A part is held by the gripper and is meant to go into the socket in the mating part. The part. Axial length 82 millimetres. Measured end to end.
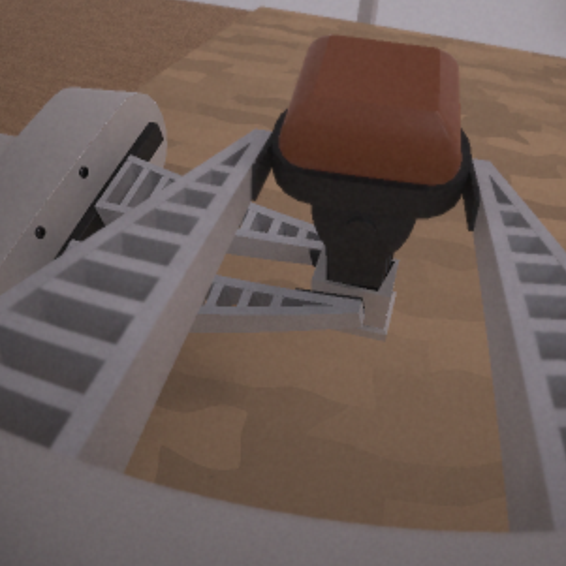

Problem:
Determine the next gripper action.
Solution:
Twist the part 6° clockwise, as seen from its tail end. Then slide it straight in.
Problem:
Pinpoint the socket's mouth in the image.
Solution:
x=356, y=269
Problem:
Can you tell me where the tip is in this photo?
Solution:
x=356, y=269
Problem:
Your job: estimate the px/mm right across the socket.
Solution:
3.1
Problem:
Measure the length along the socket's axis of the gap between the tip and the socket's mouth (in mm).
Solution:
0.2 mm
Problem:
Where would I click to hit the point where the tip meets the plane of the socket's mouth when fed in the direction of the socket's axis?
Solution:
x=356, y=269
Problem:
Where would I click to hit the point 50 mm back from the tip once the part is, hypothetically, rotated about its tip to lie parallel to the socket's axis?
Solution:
x=370, y=165
